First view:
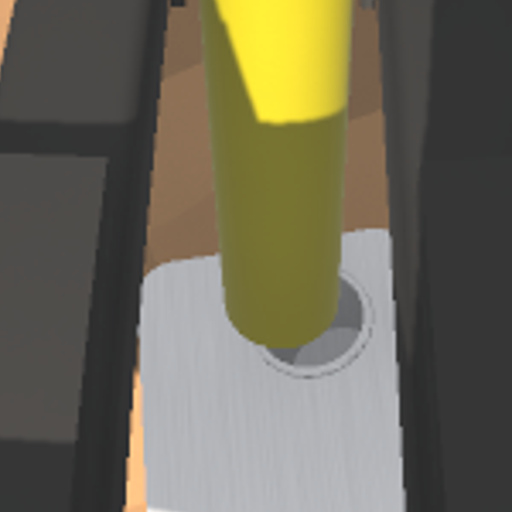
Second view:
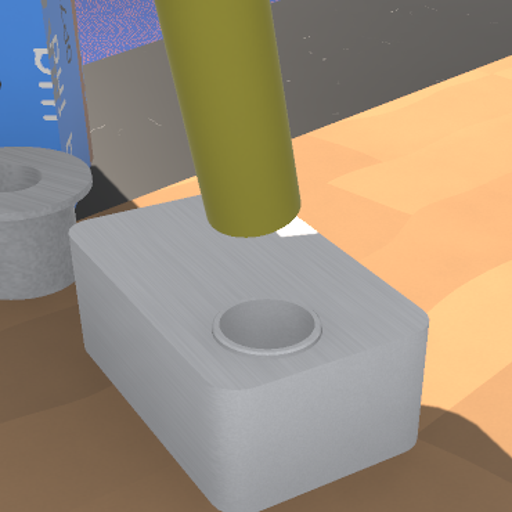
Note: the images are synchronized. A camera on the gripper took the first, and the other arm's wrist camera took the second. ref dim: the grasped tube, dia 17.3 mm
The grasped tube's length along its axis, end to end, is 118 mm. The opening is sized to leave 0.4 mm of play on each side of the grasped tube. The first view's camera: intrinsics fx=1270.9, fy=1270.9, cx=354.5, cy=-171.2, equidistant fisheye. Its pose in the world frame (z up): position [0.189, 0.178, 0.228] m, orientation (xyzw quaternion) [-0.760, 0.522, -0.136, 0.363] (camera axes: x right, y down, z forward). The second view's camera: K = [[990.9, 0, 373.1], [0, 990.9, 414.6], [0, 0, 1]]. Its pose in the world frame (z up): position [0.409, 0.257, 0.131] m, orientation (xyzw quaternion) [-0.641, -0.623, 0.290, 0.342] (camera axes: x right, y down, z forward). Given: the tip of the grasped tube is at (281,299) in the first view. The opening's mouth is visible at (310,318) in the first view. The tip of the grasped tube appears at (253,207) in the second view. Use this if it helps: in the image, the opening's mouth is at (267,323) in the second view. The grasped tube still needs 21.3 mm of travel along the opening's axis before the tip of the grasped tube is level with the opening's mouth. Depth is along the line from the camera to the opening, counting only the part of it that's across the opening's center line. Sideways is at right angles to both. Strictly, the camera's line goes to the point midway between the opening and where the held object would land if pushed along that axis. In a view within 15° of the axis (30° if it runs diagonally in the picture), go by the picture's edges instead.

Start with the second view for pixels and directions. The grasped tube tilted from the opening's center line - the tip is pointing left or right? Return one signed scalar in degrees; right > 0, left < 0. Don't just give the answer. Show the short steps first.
Tip at (253,207)
30 mm back along its center line: (223,53)
If it were straight, that would be at (250,38)
The difference has a component of 27.2 px left
At about 6.26 px/mm, that's 27.2 / 6.26 = 4.3 mm
Its back end leans asin(4.3 / 30) = 8° that way, so its tip points right
Final answer: 8
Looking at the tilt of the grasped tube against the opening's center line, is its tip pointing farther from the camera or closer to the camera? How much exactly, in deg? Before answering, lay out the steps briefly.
If it were straight, the grasped tube would be seen about 65° from end-on
It's seen about 55° from end-on
Its back end leans 65 - 55 = 10° closer to the camera, so its tip points farther from the camera
Final answer: 10° farther
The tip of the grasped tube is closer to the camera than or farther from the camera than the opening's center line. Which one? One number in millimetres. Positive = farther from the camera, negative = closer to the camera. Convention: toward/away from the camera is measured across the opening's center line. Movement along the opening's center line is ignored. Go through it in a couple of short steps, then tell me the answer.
The second view: tip at (253,207), opening at (267,323)
The first view: tip at (281,299), opening at (310,318)
Let g be the gap along the axis, d the offset away from the second view's camera, and s the offset to the right in the second view
s ≈ -2.2 mm
In the second view it looks 20.9 mm out along the axis: 0.85 g + 0.52 d = 20.9
In the first view it looks 4.6 mm out along the axis: 0.43 g - 0.59 d + 0.68 s = 4.6
Solving: g = 21.4 mm, d = 5.2 mm
Final answer: 5.2
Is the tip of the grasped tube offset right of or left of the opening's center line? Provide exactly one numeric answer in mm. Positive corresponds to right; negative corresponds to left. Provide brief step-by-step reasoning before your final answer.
Tip at (253,207), opening at (267,323)
Gap along the axis ≈ 21.3 mm
Pushed straight in, it lands at (255,309)
Its miss has a component of 11.4 px left
Scale that way ≈ 5.23 px/mm
Offset = 11.4 / 5.23 = 2.2 mm
Final answer: -2.2
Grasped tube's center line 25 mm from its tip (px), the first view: (279,208)
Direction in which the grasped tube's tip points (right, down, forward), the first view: [-0.03, 0.78, 0.63]
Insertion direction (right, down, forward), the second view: [-0.06, 0.80, 0.60]
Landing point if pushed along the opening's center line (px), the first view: (309,349)
